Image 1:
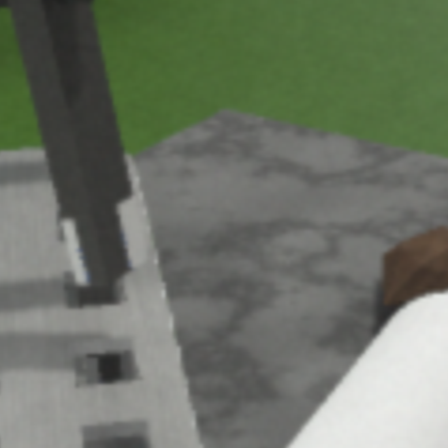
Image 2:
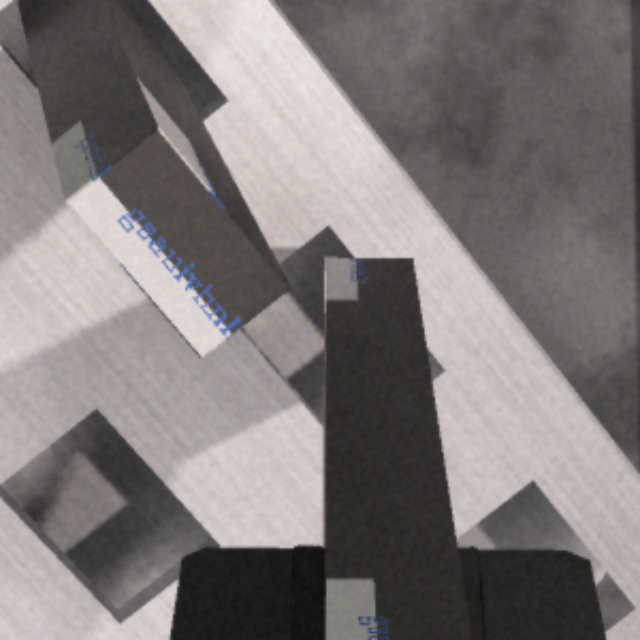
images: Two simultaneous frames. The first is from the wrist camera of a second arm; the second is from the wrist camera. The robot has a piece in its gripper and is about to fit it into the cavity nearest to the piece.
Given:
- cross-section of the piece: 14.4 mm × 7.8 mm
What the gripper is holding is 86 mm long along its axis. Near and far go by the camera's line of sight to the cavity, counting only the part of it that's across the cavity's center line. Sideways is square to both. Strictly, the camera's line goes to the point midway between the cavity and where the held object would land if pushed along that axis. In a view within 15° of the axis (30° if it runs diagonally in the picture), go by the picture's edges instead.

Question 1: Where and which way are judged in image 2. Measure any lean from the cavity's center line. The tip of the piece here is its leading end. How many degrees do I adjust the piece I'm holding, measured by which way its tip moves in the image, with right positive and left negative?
-8°
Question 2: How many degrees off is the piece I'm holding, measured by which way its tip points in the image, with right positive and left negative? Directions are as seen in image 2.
8°
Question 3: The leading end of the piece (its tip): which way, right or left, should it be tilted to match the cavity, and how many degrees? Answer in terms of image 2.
Left, 8°
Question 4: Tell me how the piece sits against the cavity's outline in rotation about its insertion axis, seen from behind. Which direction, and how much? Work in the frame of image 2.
Clockwise, 38 degrees
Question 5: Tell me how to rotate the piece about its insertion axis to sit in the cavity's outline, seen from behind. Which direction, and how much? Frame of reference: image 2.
Counterclockwise, 38 degrees
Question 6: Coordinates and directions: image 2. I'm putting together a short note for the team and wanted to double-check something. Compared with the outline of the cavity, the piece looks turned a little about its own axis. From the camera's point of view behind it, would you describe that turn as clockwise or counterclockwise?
Clockwise
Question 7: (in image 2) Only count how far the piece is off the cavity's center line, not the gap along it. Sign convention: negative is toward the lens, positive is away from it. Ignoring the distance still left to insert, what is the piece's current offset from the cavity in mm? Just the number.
-6
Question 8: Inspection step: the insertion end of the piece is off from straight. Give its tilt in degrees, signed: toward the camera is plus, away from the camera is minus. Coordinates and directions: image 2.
-6°
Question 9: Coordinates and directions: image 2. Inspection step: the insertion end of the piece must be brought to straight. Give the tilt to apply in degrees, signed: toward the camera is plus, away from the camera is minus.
6°
